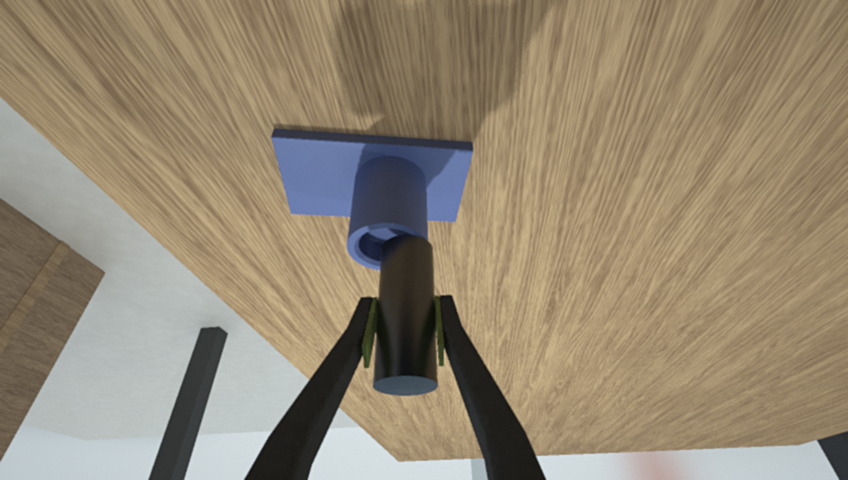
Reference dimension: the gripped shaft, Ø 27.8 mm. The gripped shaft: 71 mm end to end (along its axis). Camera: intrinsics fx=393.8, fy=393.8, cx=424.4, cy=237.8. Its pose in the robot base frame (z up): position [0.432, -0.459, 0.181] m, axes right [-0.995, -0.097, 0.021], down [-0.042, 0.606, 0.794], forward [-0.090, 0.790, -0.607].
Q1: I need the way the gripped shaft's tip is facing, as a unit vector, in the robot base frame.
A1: [0.00, -0.01, -1.00]

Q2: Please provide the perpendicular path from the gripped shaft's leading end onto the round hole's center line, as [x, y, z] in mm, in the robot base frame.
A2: [10.3, 0.0, 0.0]

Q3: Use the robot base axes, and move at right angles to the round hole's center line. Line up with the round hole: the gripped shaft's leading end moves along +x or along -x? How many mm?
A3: 10.3 mm +x

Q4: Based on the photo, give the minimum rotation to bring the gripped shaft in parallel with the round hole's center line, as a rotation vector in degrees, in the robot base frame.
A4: [0, 0, 0]
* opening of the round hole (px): (387, 249)
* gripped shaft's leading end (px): (407, 250)
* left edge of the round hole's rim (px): (358, 248)
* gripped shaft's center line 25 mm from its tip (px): (406, 291)
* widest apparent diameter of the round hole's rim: 59 px
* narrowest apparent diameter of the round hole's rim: 34 px
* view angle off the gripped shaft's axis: 55°
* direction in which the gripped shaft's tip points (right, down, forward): [-0.02, -0.80, 0.60]
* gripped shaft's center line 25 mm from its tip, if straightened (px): (406, 291)
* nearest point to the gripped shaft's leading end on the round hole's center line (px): (387, 249)
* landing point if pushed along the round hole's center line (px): (407, 249)
